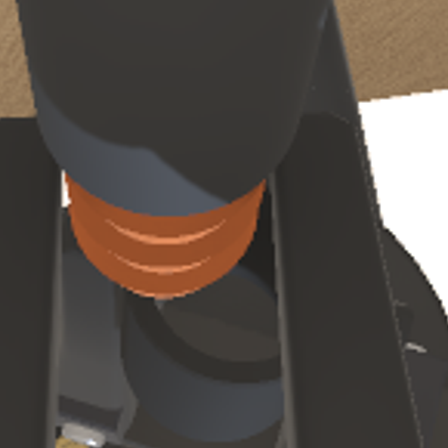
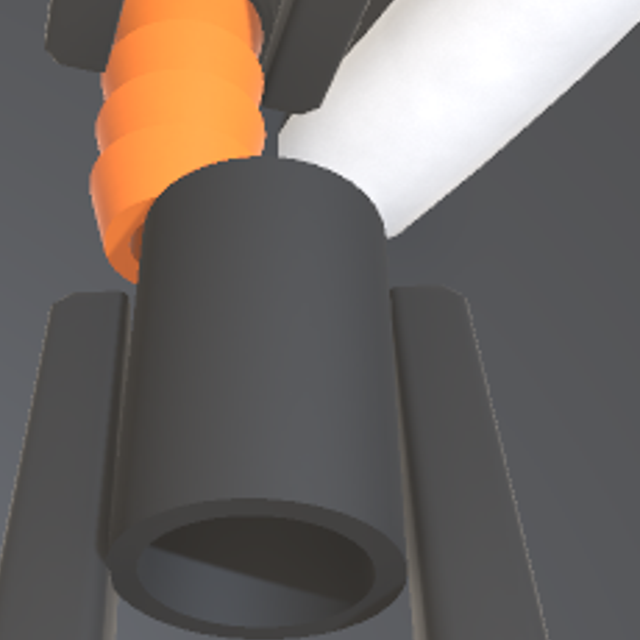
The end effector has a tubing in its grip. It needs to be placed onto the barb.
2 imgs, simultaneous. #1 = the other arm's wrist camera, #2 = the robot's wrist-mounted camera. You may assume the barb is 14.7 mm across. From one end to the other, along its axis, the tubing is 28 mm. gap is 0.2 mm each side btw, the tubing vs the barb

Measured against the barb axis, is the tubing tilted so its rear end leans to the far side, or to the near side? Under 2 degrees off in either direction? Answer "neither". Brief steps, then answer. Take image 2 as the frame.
Leading end at (263, 240)
20 mm back along its center line: (258, 460)
If it were straight, that would be at (269, 456)
The difference has a component of 4.1 px to the far side
At about 8.23 px/mm, that's 4.1 / 8.23 = 0.5 mm
Its rear end leans asin(0.5 / 20) = 1° that way, so its leading end points to the near side
Final answer: neither
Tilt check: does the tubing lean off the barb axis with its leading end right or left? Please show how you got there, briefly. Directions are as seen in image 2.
Leading end at (263, 240)
20 mm back along its center line: (258, 460)
If it were straight, that would be at (269, 456)
The difference has a component of 10.1 px left
At about 14.76 px/mm, that's 10.1 / 14.76 = 0.7 mm
Its rear end leans asin(0.7 / 20) = 2° that way, so its leading end points right
Final answer: Right
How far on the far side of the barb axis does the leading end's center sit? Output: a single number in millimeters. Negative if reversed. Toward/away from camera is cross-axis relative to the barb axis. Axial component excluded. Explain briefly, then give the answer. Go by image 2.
Image 2: leading end at (263, 240), barb at (176, 246)
Image 1: leading end at (241, 269), barb at (163, 230)
Let g be the gap along the axis, d the offset away from image 2's camera, and s the offset to the right in image 2
s ≈ 7.0 mm
In image 2 it looks -0.8 mm out along the axis: 0.73 g + 0.68 d - 0.03 s = -0.8
In image 1 it looks 3.0 mm out along the axis: 0.32 g - 0.92 d + 0.21 s = 3.0
Solving: g = 0.6 mm, d = -1.5 mm
Final answer: -1.5
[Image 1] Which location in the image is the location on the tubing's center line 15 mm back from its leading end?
(226, 313)
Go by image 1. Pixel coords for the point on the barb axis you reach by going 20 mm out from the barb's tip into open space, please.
(160, 298)
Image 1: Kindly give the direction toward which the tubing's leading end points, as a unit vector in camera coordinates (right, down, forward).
[0.04, -0.40, -0.92]
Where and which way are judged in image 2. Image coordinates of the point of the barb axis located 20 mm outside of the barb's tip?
(166, 460)
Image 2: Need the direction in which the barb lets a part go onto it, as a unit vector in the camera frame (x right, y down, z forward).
[-0.01, -0.72, 0.69]
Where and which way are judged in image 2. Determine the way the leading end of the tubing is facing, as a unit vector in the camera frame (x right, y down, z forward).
[0.03, -0.74, 0.67]
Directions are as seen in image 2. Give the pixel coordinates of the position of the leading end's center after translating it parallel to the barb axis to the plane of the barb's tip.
(263, 235)
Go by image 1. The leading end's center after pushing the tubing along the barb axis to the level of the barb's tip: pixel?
(241, 267)
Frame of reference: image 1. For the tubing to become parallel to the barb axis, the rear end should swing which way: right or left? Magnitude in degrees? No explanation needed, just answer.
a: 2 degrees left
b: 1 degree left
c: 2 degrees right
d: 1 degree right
c
